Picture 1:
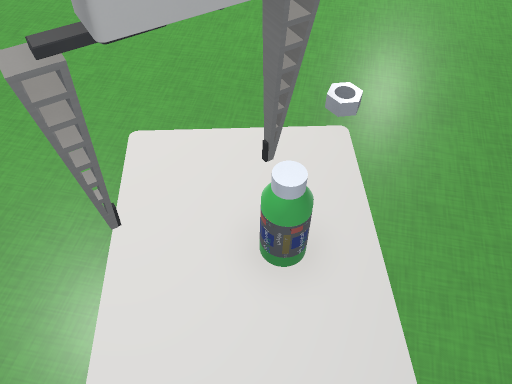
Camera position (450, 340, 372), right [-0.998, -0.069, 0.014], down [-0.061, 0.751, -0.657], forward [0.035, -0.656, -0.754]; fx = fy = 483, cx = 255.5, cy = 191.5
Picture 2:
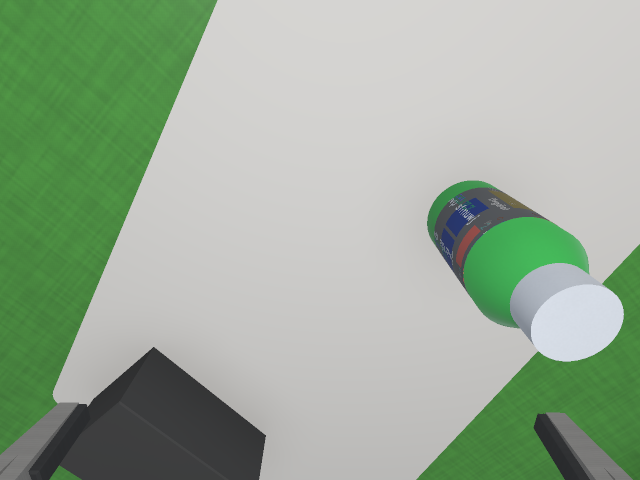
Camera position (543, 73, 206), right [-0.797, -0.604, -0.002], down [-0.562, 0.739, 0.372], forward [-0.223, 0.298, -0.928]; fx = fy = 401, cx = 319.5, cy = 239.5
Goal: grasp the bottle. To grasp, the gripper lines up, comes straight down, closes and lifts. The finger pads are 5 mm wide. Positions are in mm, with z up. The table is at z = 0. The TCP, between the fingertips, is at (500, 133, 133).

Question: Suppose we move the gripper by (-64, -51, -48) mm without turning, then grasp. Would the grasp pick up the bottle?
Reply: Yes.
